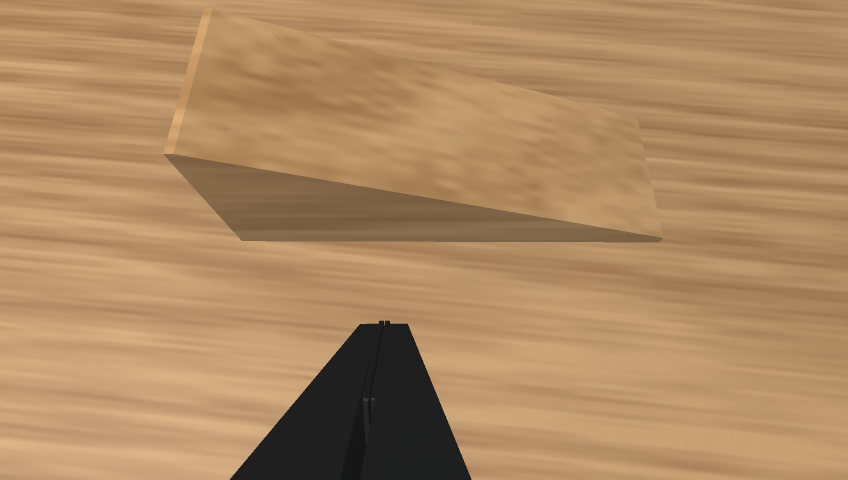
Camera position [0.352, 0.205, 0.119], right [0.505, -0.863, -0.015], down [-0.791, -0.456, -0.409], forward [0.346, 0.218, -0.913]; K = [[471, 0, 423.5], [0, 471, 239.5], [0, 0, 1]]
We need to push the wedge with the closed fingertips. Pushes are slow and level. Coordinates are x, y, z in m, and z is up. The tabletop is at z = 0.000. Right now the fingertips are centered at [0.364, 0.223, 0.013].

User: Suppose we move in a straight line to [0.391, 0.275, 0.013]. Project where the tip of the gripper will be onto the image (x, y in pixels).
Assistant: [277, 168]

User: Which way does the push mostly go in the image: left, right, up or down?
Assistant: up

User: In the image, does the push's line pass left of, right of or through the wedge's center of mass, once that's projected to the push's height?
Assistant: Left of it

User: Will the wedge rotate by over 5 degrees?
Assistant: Yes
